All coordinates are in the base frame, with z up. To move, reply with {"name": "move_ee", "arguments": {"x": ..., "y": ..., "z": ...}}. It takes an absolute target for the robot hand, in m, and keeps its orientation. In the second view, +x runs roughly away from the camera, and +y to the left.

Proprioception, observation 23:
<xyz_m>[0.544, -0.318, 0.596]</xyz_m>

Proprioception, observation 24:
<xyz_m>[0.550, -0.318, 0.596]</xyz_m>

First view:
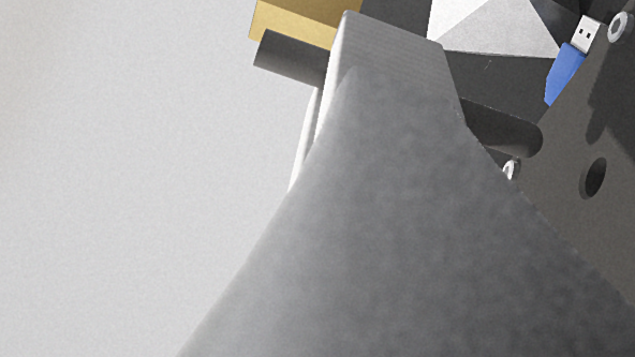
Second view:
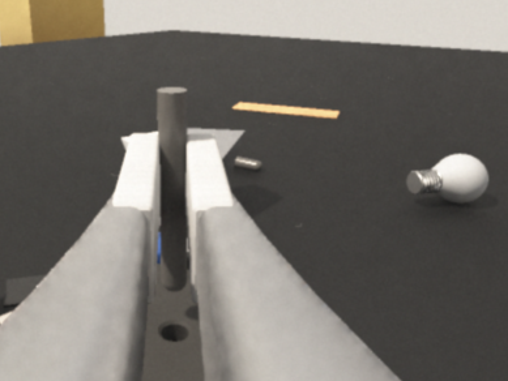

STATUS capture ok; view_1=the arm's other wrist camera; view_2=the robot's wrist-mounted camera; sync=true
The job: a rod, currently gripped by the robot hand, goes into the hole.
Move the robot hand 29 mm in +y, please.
{"name": "move_ee", "arguments": {"x": 0.550, "y": -0.289, "z": 0.596}}
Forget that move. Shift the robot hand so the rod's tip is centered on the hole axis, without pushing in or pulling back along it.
{"name": "move_ee", "arguments": {"x": 0.545, "y": -0.318, "z": 0.596}}
